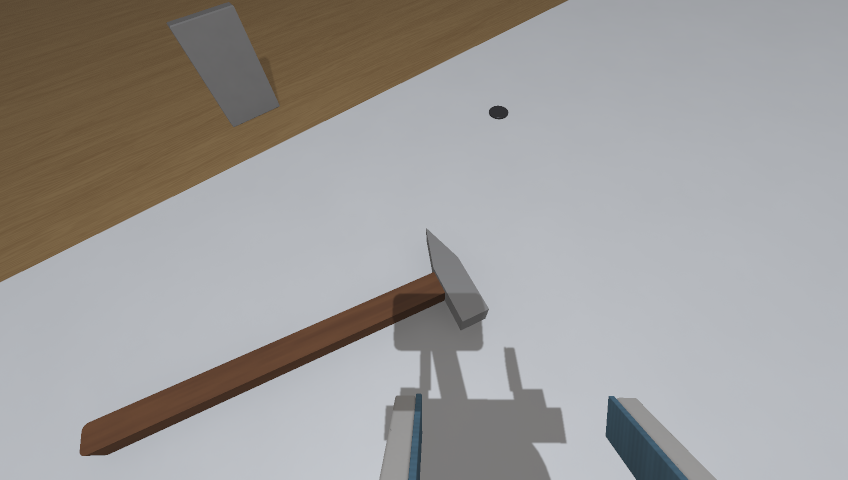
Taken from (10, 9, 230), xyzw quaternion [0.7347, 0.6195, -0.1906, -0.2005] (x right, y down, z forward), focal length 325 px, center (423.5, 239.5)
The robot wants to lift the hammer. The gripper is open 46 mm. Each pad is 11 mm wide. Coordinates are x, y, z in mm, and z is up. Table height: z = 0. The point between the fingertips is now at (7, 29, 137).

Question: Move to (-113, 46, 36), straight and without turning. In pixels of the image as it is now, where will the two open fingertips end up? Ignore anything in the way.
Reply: (423, 231) and (488, 231)

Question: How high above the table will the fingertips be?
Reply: 36 mm

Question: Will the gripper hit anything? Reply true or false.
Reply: false
